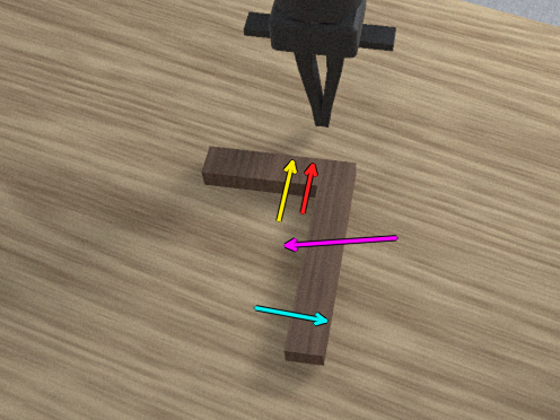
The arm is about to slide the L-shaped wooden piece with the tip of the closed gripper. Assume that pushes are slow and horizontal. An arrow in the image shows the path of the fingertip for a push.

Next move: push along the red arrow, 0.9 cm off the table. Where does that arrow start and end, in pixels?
From [302, 212] to [312, 165]

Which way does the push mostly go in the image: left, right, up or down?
up

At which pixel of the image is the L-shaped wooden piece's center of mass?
[301, 223]

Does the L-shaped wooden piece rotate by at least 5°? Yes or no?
No
